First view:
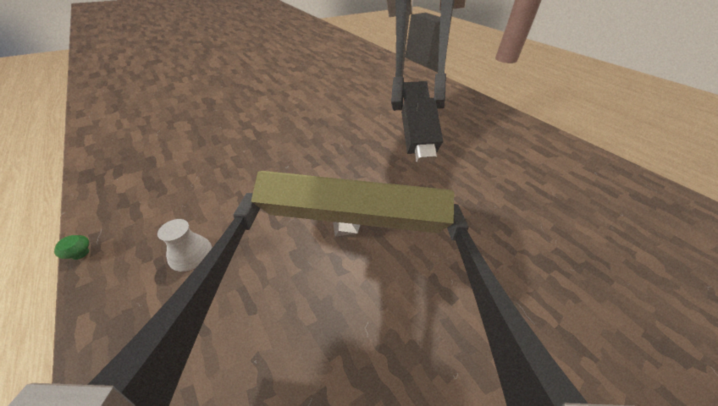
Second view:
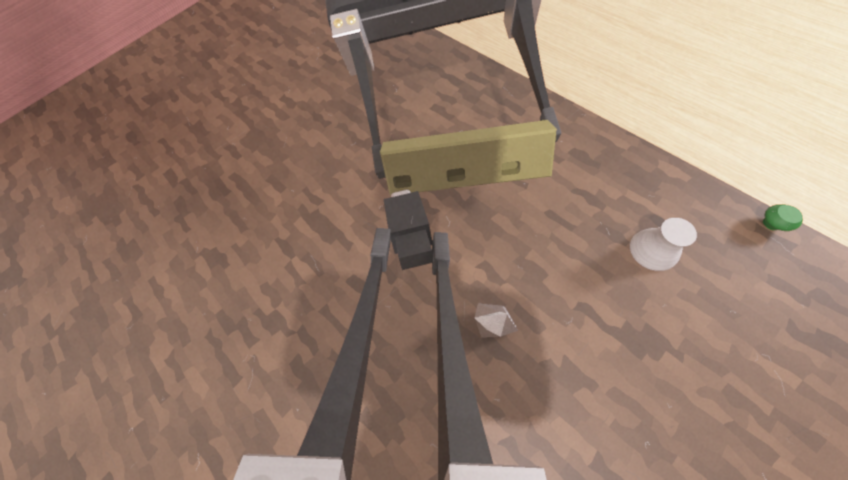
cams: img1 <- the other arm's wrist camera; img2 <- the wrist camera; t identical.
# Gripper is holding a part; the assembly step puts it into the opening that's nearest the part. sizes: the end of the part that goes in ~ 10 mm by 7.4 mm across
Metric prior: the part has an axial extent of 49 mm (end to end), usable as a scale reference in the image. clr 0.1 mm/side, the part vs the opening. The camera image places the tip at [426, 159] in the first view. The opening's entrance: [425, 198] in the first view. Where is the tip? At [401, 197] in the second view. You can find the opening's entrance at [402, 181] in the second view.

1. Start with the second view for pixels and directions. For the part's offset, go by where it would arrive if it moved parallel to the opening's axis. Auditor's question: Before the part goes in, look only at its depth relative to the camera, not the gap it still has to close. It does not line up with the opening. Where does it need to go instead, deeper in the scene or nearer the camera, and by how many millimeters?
Deeper in the scene, 2 mm

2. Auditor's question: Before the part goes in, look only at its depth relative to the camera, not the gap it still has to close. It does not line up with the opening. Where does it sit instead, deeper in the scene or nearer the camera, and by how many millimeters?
Nearer the camera, 2 mm
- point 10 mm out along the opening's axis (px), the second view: [401, 190]
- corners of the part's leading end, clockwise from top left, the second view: [390, 193], [409, 189], [411, 201], [393, 205]
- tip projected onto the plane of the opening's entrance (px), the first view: [424, 197]
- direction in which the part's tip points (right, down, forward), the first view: [0.07, 0.95, -0.31]
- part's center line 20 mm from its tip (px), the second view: [406, 219]

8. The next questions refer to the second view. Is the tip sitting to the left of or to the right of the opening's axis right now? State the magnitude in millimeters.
1 mm right

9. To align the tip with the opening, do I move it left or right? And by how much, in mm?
1 mm left

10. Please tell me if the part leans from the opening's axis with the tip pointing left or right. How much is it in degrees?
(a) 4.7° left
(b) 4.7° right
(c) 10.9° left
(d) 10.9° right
c

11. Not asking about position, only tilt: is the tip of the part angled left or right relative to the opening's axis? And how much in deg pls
10.9° left
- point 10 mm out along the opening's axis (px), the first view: [426, 180]

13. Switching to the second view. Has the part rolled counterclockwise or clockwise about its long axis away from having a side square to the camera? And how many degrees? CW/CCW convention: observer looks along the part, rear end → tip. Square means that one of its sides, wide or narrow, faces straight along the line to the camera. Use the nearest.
0.2° clockwise
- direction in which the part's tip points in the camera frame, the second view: [-0.18, -0.60, 0.78]
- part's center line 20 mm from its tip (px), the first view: [421, 127]

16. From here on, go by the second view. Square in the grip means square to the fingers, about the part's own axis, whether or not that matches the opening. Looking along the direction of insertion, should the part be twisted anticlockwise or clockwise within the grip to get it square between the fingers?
clockwise

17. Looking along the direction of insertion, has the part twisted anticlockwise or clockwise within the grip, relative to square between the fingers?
anticlockwise
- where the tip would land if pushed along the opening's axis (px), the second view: [403, 178]

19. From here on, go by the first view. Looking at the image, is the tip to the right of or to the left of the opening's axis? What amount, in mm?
1 mm left
